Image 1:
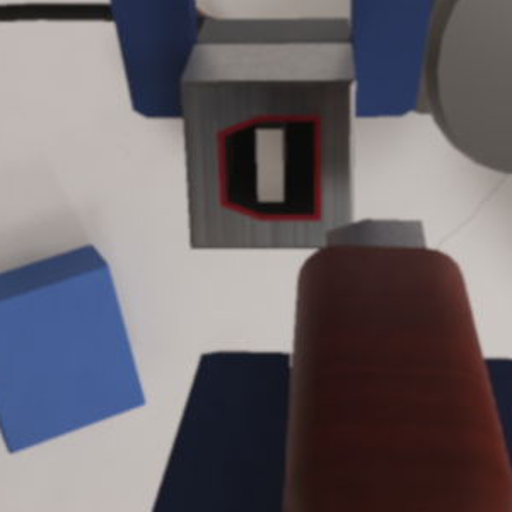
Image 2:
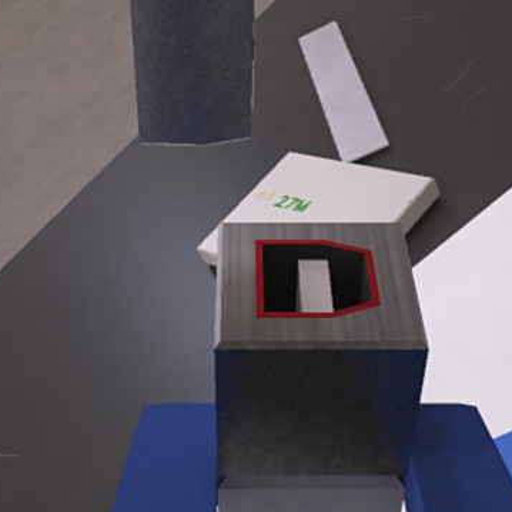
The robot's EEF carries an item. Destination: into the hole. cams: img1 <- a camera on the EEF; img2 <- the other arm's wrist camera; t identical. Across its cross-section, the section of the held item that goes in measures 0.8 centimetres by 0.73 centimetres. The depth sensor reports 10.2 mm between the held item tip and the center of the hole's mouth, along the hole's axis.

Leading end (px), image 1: (371, 265)
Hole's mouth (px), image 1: (269, 169)
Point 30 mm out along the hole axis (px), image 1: (252, 330)
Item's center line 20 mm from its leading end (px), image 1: (381, 393)
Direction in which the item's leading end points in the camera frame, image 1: [0.03, -0.44, 0.90]
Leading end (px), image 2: (199, 118)
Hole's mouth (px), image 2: (315, 277)
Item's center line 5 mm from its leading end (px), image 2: (197, 48)
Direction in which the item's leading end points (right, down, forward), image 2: [-0.01, 0.73, 0.68]
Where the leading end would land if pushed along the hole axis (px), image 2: (203, 242)
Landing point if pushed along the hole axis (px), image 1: (366, 217)

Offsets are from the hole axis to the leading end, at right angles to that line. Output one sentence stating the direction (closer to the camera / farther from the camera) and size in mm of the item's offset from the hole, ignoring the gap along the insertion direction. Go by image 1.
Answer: The item is 4 mm farther from the camera.

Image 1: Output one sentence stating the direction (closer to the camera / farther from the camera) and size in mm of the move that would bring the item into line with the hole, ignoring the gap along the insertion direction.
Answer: Move it 4 mm closer to the camera.

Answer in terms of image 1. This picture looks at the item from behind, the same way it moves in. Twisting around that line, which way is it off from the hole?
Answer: Clockwise.

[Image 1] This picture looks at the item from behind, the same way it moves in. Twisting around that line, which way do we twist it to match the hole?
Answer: Counterclockwise.
